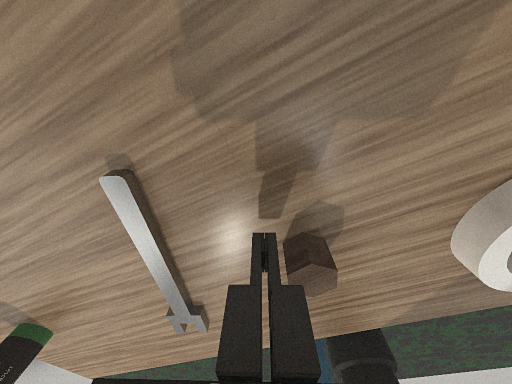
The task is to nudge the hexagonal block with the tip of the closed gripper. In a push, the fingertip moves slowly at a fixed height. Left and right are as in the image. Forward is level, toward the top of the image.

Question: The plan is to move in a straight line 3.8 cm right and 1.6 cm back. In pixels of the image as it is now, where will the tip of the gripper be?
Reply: (311, 258)

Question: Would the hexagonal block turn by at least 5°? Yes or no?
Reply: Yes
